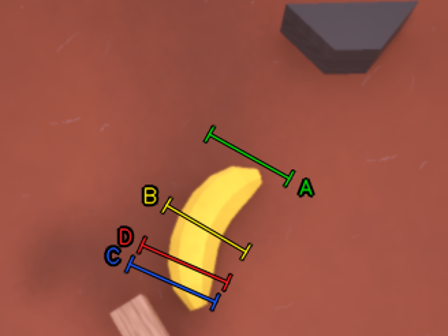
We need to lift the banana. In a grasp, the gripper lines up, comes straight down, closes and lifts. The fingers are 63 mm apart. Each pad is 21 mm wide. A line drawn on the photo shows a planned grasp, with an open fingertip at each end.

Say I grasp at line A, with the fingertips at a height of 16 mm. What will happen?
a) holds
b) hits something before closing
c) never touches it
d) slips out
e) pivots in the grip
d
